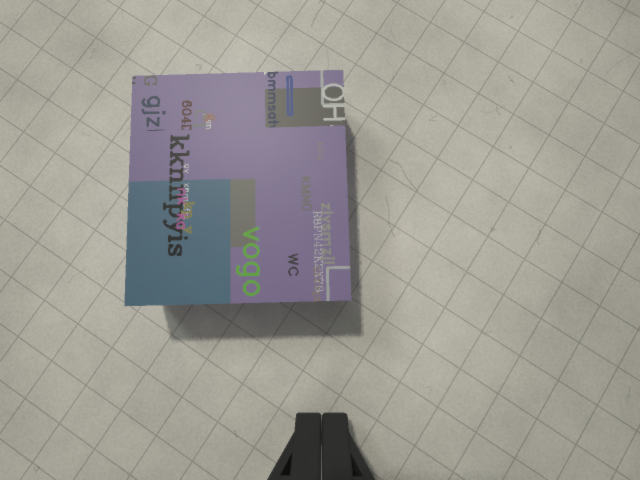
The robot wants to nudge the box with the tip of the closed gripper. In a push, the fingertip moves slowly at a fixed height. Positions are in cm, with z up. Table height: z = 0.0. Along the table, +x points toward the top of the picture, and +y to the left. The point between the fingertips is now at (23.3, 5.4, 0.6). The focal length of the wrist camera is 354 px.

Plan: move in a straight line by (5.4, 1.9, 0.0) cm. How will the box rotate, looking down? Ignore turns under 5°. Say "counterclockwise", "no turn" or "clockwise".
no turn
